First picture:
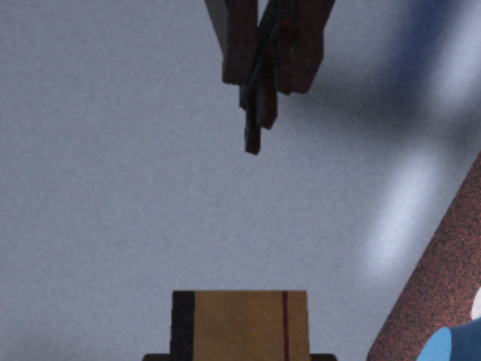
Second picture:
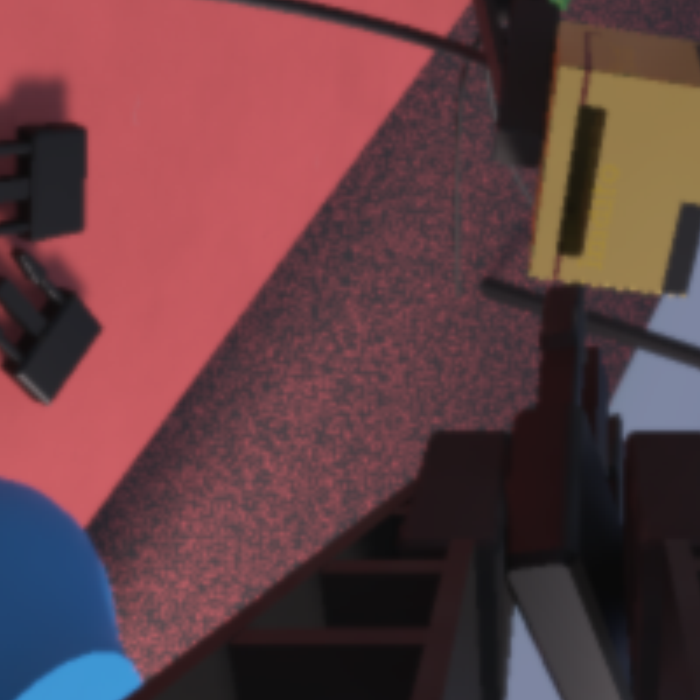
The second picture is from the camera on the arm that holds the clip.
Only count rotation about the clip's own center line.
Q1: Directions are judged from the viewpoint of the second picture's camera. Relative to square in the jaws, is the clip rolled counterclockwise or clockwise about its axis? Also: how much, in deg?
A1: Counterclockwise, 13.9 deg
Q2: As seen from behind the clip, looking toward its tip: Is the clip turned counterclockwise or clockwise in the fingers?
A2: Counterclockwise
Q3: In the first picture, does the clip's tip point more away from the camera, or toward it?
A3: Toward
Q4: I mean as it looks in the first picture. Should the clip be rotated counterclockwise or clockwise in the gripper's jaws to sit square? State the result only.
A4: Counterclockwise
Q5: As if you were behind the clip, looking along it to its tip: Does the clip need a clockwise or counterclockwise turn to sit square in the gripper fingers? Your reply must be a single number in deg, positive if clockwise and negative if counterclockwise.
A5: 13.9
